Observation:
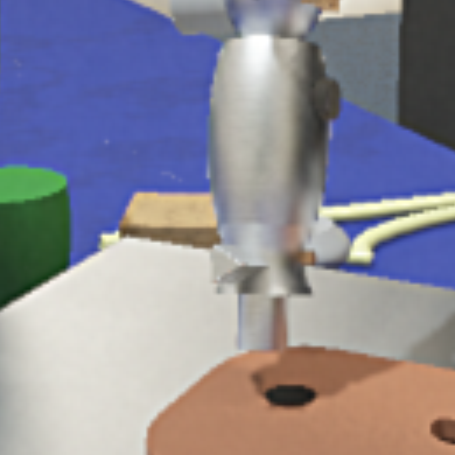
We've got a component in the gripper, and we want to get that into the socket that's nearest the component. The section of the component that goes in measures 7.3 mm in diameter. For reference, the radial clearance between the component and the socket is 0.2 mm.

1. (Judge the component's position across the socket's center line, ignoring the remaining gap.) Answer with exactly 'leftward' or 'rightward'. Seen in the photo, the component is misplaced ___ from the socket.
leftward
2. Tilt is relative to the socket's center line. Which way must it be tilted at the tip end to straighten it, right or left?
right
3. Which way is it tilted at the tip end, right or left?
left
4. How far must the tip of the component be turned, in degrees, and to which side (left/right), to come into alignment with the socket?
2 degrees, right
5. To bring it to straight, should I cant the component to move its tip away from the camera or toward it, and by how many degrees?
Tip away from the camera, 21°
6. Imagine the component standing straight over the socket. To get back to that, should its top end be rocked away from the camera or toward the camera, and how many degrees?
Toward the camera, 21 degrees.
